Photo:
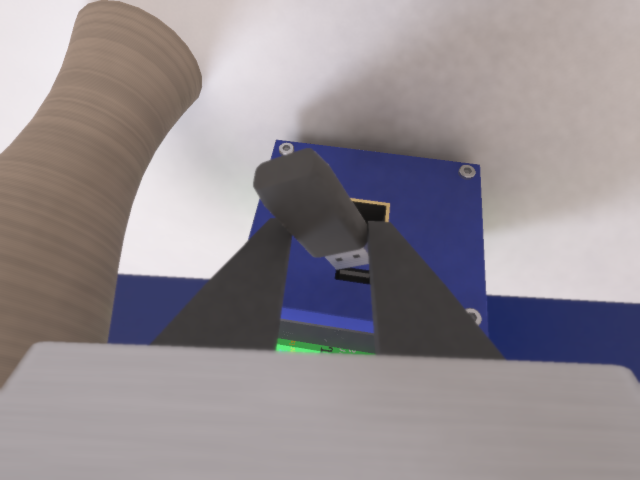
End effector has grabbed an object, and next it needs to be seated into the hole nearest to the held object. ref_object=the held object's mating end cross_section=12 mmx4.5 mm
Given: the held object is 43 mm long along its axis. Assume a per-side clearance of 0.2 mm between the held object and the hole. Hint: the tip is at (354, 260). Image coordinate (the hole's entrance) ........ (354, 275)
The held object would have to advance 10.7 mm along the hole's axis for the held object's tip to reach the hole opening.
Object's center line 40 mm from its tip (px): (289, 177)
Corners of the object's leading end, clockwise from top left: (336, 257), (373, 249), (374, 263), (336, 270)
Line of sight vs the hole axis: 23°
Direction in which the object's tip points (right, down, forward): [0.43, 0.49, 0.76]
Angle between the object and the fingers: 75°
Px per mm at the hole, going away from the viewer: 2.8
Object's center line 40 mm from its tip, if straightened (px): (370, 178)
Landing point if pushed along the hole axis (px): (352, 274)
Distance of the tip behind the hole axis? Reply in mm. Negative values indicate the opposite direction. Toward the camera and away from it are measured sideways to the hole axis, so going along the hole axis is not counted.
0.2
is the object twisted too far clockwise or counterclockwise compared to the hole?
counterclockwise
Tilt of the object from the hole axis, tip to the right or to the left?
Right
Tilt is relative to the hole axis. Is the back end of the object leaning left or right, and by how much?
Left, 26°
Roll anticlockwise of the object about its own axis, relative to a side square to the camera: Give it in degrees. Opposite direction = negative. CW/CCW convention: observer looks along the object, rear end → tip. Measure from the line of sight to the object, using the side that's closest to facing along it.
-32
